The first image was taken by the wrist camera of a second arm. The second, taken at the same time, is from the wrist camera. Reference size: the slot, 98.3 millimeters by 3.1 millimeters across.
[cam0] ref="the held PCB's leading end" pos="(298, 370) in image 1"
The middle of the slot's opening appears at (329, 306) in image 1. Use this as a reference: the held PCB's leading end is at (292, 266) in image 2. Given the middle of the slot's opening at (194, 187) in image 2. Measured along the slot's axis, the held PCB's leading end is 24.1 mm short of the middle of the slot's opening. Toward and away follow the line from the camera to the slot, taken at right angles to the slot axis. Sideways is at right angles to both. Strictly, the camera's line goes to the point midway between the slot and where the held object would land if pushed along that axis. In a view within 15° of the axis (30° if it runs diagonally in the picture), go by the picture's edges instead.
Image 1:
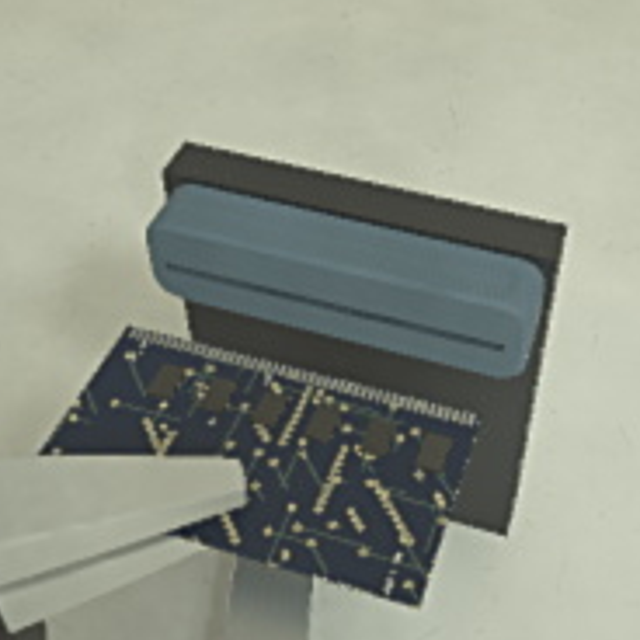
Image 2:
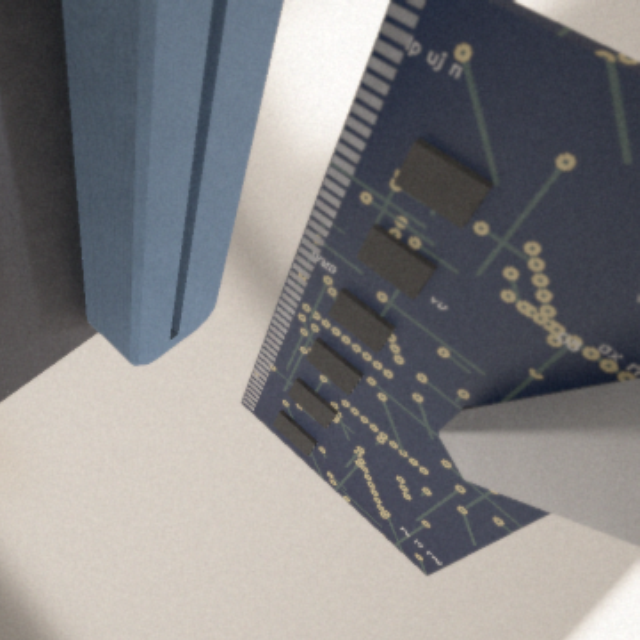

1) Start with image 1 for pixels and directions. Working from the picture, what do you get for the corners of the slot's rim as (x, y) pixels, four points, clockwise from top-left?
(169, 263), (499, 344), (498, 351), (170, 271)
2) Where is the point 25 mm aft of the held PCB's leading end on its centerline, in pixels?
(260, 445)
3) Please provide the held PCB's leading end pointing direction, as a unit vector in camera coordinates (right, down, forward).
[0.29, -0.66, 0.70]
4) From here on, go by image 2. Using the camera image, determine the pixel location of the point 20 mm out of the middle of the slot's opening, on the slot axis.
(275, 250)
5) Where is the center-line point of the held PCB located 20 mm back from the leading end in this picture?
(387, 341)
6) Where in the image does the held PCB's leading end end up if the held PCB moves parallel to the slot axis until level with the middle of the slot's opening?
(194, 190)
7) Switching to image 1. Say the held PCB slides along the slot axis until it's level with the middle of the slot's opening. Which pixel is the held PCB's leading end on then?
(331, 306)
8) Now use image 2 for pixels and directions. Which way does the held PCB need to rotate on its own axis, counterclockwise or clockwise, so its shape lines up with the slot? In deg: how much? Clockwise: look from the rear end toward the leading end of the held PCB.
0°
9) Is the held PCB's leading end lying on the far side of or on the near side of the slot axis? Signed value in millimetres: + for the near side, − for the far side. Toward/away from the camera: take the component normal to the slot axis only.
0
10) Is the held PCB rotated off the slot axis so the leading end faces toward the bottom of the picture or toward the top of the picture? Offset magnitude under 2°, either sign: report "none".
none
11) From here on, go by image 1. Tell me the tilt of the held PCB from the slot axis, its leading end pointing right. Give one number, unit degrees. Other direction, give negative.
0
